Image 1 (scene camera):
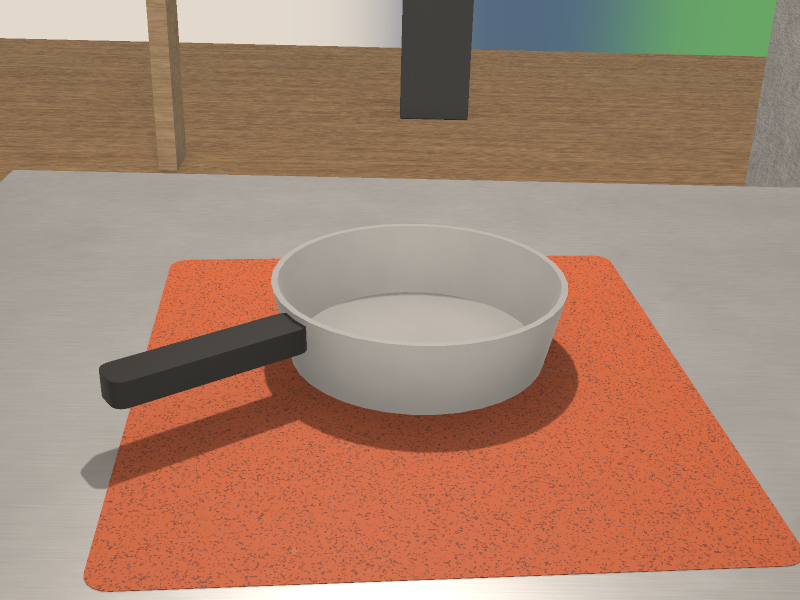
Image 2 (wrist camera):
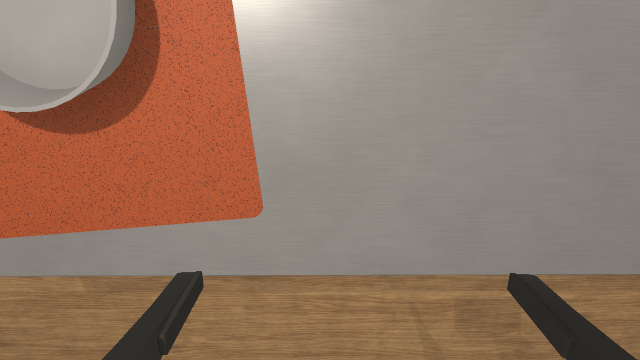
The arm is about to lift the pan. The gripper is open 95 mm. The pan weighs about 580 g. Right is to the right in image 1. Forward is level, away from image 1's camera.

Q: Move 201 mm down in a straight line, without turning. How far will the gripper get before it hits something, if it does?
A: All the way
